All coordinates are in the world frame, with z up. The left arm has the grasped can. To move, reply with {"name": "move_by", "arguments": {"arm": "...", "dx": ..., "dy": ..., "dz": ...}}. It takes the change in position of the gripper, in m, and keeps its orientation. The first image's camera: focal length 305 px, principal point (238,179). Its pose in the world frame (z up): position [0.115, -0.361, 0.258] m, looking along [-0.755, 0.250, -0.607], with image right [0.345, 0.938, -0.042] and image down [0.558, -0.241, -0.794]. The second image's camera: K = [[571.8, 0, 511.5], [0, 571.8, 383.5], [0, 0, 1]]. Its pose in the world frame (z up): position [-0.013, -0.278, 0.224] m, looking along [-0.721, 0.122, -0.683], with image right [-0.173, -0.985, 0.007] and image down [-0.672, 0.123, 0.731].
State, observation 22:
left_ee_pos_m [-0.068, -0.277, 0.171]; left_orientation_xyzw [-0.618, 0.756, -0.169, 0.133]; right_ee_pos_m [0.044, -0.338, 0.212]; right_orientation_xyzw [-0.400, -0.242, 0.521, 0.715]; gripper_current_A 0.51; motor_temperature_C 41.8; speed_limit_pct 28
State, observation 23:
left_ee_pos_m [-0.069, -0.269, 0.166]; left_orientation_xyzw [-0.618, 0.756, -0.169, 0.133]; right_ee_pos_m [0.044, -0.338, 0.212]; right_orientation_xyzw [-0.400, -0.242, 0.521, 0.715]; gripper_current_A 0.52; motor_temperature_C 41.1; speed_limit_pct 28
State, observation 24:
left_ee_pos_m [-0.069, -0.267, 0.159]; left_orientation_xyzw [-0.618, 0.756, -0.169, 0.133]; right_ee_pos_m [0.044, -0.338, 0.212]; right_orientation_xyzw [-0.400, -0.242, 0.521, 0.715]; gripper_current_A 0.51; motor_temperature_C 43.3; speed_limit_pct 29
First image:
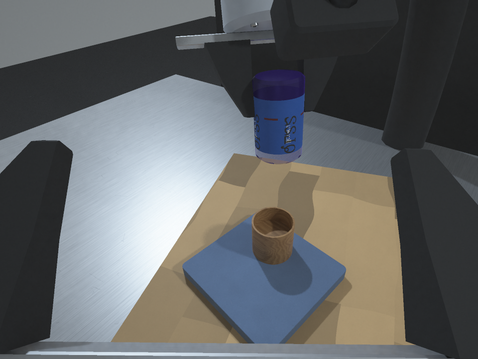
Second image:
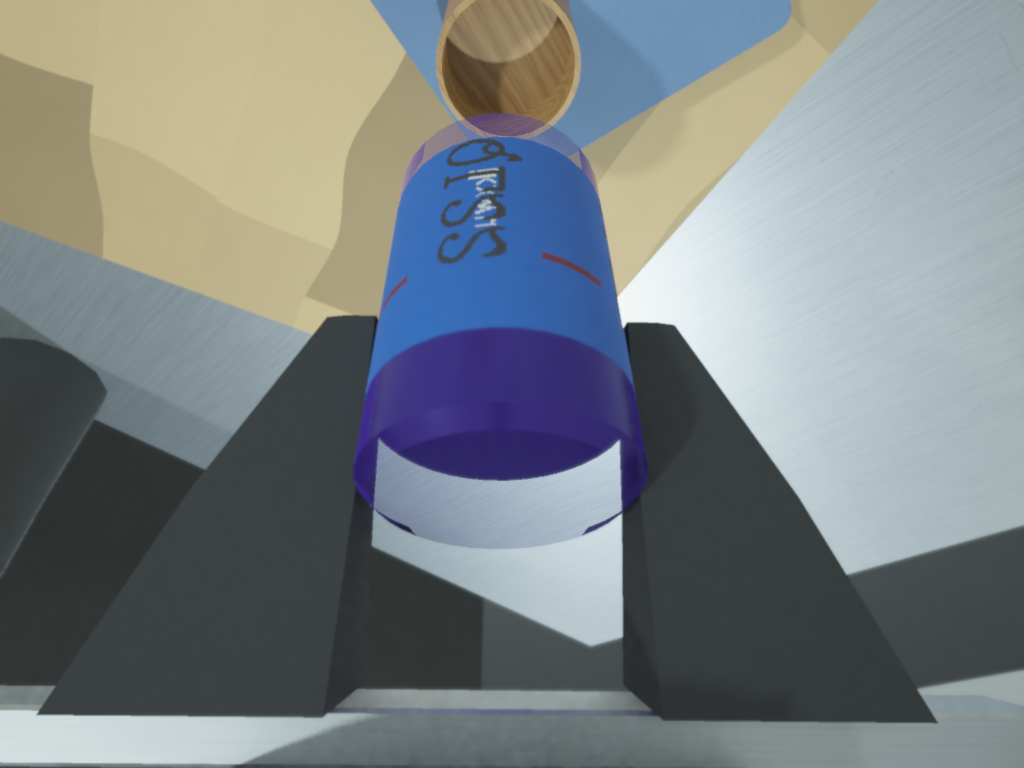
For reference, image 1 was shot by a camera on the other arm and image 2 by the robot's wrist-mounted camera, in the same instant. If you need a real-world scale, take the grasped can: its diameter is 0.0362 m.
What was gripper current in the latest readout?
0.51 A
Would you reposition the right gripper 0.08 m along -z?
{"name": "move_by", "arguments": {"arm": "right", "dx": 0.000, "dy": 0.000, "dz": -0.080}}
